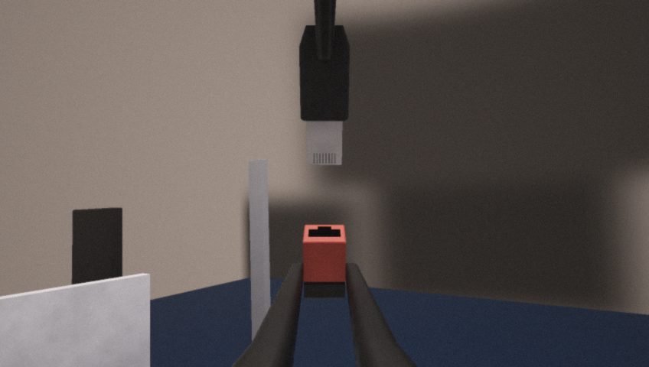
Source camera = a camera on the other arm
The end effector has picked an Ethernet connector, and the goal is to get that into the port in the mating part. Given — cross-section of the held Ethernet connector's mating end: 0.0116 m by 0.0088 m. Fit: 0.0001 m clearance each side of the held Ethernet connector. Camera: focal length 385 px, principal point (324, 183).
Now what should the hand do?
It's lined up and straight, so guide it straight in.
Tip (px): (324, 162)
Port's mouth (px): (324, 232)
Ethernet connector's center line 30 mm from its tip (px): (324, 71)
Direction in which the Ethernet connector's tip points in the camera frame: [0.00, 0.95, 0.32]
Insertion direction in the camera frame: [0.00, 0.95, 0.32]
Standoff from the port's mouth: 27 mm
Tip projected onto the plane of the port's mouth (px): (324, 232)
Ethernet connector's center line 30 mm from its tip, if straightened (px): (324, 71)
